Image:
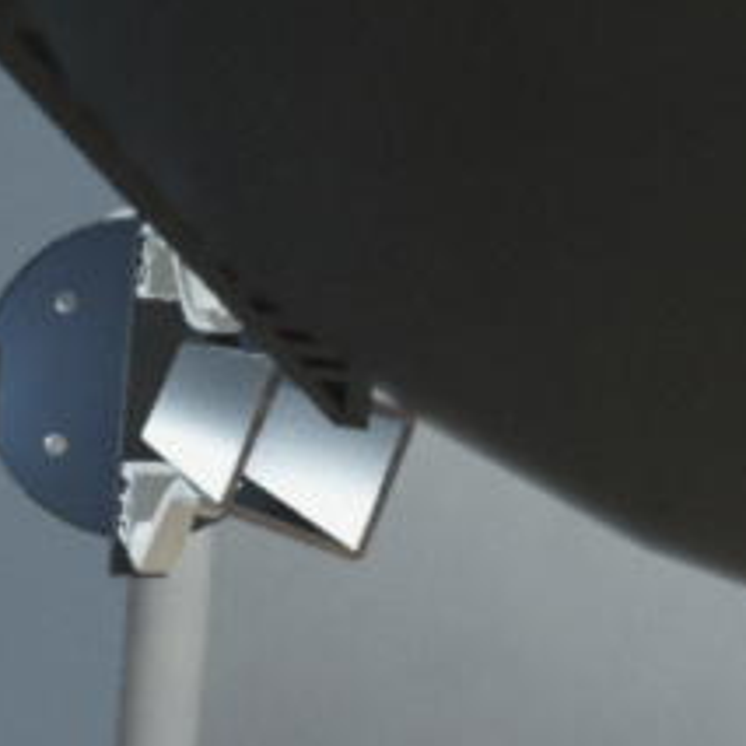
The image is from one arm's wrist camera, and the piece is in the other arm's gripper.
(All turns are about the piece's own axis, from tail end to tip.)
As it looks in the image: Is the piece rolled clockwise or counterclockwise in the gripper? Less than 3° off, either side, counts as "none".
Clockwise

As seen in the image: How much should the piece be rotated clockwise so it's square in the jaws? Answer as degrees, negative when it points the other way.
-17.9

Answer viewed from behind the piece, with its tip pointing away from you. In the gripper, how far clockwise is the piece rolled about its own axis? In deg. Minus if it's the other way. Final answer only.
-17.9
